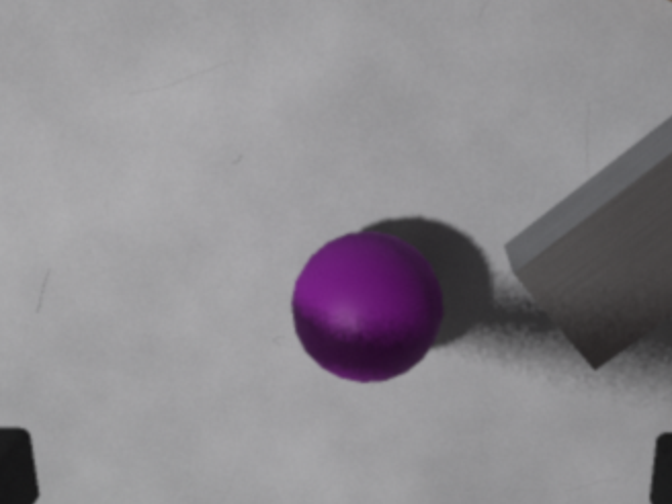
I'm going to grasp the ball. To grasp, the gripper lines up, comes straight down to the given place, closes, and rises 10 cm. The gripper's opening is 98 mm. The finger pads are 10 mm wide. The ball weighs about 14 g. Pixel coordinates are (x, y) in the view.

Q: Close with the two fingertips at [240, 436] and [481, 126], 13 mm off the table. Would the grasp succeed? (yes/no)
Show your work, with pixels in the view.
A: Way in: clear.
The fingers overlap it by 22 mm from their tips.
Width at the pads: 35 mm
Once gripped, the pads press on it head-on.
Weight: about 14 g
Center of mass: [367, 306], 4 mm horizontally from the middle of where it's gripped
The pads can hold that.
Answer: yes
